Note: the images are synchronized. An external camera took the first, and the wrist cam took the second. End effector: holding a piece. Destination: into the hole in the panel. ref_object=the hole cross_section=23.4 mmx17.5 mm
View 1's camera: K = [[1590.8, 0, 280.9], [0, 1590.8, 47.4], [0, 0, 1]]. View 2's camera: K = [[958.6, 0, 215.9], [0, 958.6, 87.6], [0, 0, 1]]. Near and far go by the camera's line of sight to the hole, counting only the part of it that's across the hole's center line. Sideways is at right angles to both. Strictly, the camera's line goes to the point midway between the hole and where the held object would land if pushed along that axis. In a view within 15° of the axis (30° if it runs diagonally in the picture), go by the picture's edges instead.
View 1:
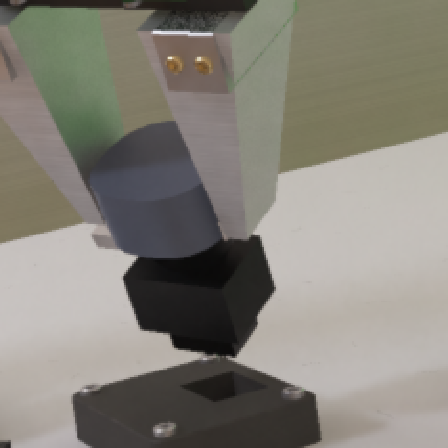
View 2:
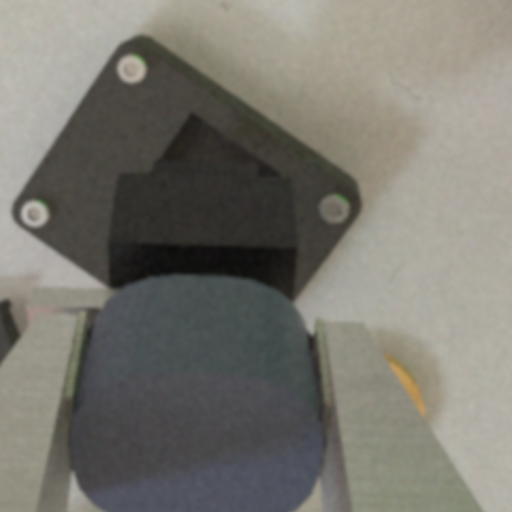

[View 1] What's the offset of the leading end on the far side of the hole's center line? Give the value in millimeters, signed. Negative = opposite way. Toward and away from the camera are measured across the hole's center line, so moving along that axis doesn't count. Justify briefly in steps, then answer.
View 1: leading end at x=216, y=337, hole at x=223, y=386
View 2: leading end at x=204, y=189, hole at x=213, y=174
Let g be the gap along the axis, d the offset away from view 1's camera, and s the offset to the right in view 1
s ≈ -0.1 mm
In view 1 it looks 13.7 mm out along the axis: 0.96 g + 0.28 d = 13.7
In view 2 it looks -0.5 mm across the axis (right is positive): -0.81 d + 0.59 s = -0.5
Solving: g = 14.1 mm, d = 0.5 mm
Answer: 0.5

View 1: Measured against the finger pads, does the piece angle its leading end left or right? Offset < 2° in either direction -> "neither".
neither

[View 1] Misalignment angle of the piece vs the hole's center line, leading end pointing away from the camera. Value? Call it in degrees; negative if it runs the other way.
23

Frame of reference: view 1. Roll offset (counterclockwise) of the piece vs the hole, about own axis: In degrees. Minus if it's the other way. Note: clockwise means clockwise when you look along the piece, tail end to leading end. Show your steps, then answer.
Across its leading end, its midline runs from x=187, y=333 to x=246, y=342
Matched to the hole, that would run from x=200, y=323 to x=234, y=353
So it's rolled about 31° counterclockwise
Answer: 31

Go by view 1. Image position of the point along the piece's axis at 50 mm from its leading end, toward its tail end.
x=172, y=196

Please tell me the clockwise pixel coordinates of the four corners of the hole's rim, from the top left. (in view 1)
x=179, y=385, x=232, y=371, x=269, y=386, x=214, y=402

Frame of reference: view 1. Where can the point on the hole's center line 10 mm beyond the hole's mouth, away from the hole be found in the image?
x=219, y=352

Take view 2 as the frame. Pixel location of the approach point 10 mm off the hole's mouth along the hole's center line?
x=208, y=186

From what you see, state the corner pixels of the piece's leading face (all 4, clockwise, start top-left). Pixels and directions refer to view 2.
x=156, y=160, x=254, y=163, x=251, y=217, x=156, y=214

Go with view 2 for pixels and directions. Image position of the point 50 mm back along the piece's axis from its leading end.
x=198, y=389

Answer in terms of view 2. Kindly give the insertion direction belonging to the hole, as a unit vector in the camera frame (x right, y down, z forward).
[0.10, -0.15, 0.98]

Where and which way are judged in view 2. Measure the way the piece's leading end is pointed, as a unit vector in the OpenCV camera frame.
[0.01, -0.54, 0.84]

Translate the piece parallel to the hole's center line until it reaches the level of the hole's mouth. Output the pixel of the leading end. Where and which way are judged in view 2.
x=212, y=172

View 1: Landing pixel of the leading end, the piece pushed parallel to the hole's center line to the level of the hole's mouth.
x=223, y=385

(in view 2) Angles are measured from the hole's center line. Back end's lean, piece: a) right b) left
a
